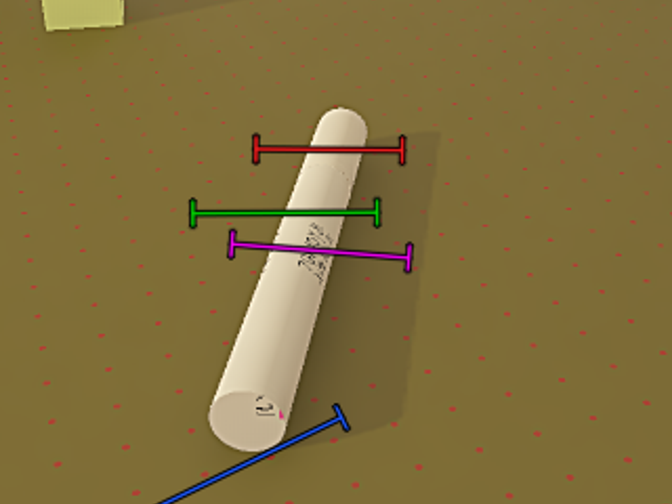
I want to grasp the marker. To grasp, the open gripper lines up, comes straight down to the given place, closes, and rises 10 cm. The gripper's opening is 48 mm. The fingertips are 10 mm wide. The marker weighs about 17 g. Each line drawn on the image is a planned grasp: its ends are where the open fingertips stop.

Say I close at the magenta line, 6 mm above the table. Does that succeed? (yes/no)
yes
